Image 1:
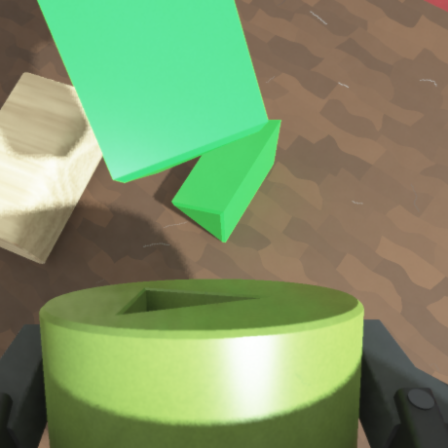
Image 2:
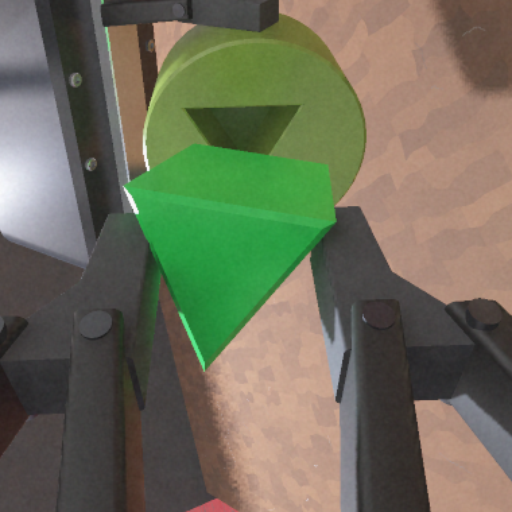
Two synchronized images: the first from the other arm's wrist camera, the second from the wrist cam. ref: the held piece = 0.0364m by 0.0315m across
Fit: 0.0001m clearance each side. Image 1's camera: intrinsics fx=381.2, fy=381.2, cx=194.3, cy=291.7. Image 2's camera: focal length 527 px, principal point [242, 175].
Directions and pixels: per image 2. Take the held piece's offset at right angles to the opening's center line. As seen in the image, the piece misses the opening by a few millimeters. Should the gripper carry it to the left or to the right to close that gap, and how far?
To the left, 2 mm
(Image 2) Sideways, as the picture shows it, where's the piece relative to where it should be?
Too far right
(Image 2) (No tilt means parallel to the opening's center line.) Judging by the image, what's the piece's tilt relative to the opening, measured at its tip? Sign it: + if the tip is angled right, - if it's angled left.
8°
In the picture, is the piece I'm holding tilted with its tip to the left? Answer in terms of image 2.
No
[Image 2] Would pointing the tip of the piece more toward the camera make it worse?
No
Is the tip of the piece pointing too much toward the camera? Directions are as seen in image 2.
No
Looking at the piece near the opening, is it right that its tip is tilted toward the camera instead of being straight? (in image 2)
No
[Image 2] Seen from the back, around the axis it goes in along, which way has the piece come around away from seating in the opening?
Clockwise
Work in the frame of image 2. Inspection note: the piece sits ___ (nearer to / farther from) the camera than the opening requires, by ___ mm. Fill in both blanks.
Farther from, 1 mm
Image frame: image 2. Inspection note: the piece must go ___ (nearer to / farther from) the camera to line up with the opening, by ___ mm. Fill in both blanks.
Nearer to, 1 mm
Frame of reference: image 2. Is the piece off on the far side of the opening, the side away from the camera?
Yes
